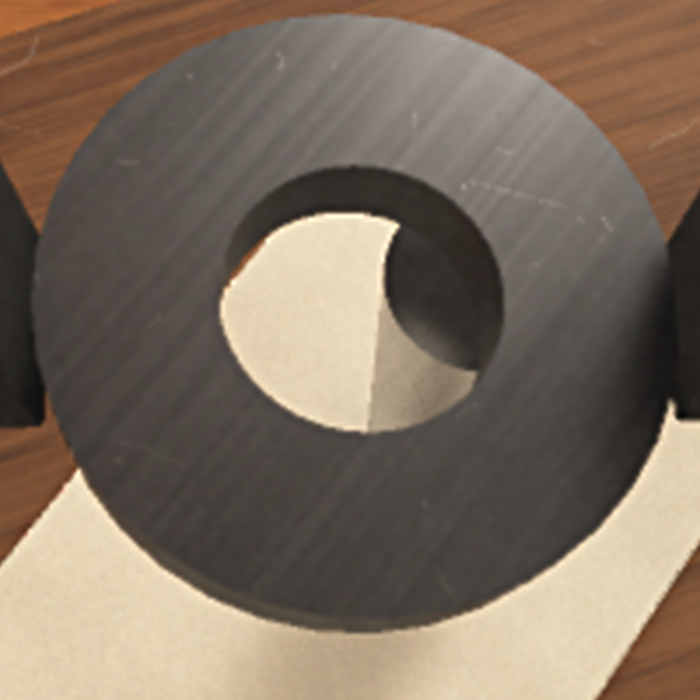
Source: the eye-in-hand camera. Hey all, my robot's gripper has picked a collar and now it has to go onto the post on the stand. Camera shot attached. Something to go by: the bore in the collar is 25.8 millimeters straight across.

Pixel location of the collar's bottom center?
[350, 333]

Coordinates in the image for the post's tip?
[486, 276]

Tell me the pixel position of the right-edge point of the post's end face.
[589, 293]

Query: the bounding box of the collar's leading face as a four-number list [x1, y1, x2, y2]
[45, 72, 641, 633]

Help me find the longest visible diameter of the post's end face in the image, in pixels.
208

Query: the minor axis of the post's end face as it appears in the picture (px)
187

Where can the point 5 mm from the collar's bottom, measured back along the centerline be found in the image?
[357, 312]

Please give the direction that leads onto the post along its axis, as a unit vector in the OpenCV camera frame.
[0.02, 0.28, 0.96]

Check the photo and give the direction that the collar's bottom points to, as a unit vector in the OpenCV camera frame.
[-0.09, 0.27, 0.96]

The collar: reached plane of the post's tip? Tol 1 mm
no

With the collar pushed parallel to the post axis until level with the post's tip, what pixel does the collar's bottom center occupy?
[348, 368]

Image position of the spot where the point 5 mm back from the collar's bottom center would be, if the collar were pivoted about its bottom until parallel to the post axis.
[351, 312]

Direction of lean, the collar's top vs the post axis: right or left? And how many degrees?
6° right

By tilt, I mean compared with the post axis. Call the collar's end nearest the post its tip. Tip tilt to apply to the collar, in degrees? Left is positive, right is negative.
-6°

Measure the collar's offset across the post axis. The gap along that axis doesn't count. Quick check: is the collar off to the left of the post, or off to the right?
It's off to the left.

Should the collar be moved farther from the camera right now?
Yes

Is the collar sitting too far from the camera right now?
No

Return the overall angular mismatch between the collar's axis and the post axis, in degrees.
6
